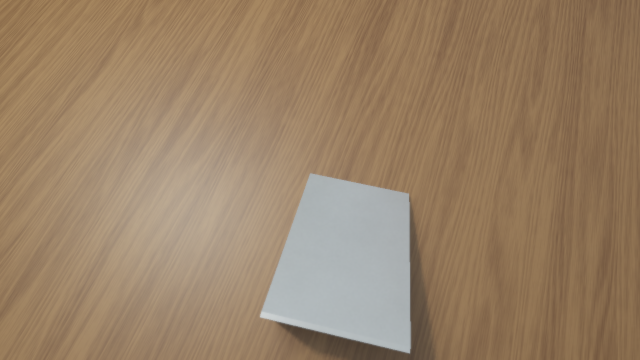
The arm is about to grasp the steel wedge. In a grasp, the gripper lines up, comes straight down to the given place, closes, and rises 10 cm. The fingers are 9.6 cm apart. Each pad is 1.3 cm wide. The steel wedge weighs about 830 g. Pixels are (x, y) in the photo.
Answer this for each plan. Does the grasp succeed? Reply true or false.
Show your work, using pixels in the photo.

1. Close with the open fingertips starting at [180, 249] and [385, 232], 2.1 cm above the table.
Way in: a finger hits the steel wedge at [390, 243].
Answer: false
